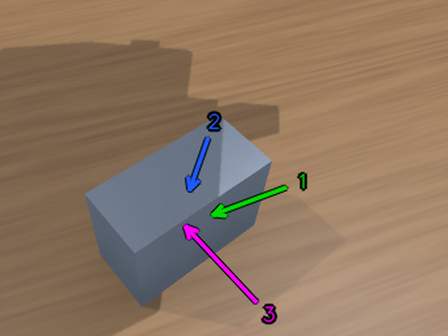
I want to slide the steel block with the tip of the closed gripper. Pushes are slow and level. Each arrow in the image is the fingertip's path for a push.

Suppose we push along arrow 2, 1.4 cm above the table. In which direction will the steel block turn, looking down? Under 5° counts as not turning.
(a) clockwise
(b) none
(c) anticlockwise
a
